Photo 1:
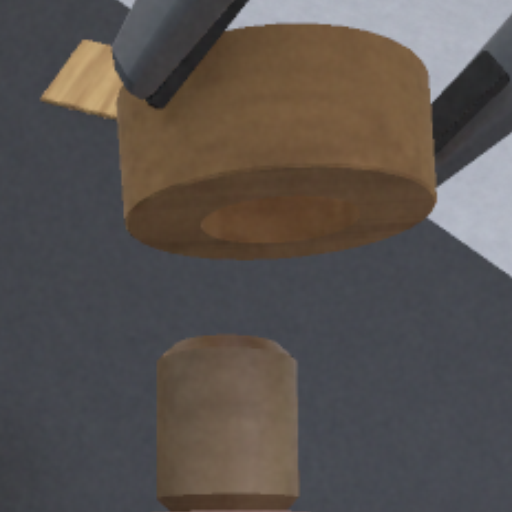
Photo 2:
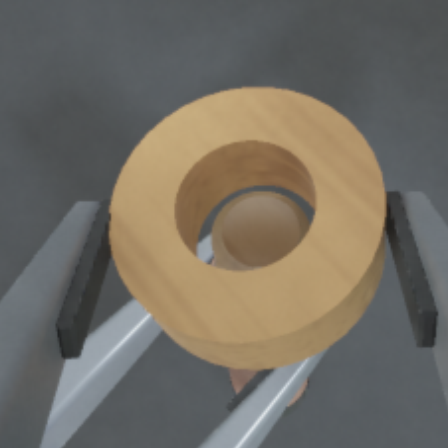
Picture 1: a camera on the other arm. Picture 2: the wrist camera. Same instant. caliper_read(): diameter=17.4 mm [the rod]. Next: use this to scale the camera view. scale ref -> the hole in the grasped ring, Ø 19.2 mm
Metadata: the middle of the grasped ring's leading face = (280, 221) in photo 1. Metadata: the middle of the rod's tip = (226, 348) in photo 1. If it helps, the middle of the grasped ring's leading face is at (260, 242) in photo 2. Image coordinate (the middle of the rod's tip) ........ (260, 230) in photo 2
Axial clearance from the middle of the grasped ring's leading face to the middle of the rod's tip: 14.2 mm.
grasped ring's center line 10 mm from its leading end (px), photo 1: (274, 138)
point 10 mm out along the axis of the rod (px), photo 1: (226, 270)
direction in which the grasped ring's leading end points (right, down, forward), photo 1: [0.07, 1.00, 0.02]
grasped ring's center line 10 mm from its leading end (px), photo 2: (249, 214)
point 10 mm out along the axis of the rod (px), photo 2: (259, 204)
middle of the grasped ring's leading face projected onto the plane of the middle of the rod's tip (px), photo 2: (262, 277)
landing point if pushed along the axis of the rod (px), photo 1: (281, 337)
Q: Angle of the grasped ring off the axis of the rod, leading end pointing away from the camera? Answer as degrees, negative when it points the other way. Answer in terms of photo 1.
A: 6
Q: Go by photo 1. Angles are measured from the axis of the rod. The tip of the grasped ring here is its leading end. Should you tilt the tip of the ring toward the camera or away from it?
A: toward
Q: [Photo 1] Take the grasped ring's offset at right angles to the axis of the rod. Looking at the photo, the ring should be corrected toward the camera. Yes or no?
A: No
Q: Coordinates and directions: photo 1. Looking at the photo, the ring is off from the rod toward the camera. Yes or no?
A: Yes
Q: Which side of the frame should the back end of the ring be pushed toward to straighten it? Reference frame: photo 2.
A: Right
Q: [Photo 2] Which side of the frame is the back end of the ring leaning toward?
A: Left
